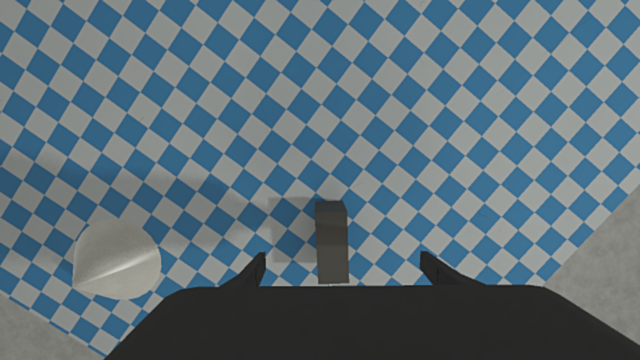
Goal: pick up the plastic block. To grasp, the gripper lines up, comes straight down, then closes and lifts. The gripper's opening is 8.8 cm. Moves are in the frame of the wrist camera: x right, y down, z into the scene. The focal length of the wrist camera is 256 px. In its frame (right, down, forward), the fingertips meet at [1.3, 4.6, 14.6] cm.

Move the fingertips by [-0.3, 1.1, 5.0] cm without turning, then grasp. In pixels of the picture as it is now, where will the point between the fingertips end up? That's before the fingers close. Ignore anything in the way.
[333, 254]

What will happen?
It's held firmly, and lifts cleanly.
